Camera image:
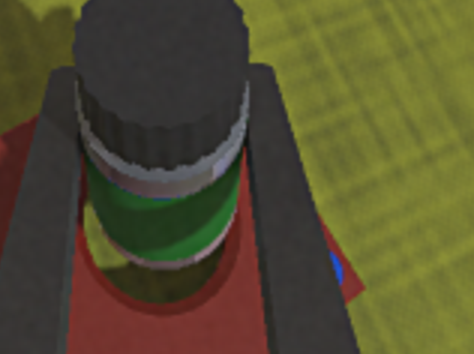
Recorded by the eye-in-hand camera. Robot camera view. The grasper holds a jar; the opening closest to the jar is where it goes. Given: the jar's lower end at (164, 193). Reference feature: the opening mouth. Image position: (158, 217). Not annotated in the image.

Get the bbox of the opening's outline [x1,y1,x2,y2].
[86, 140, 229, 300]
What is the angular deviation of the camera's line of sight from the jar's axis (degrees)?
19
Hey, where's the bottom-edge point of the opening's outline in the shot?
(159, 301)
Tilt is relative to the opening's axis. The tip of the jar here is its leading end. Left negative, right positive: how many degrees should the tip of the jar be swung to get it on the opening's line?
-16°
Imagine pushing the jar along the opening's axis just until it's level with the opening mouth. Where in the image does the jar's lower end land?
(153, 205)
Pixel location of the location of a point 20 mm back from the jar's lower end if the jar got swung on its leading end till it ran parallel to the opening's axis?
(204, 148)
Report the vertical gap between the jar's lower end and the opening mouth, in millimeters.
6
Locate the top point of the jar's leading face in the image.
(163, 134)
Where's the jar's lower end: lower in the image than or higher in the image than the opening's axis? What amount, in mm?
2 mm higher
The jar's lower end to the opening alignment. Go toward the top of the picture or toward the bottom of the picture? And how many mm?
2 mm down
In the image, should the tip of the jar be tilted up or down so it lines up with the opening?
up
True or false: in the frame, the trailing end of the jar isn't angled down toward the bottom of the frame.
True
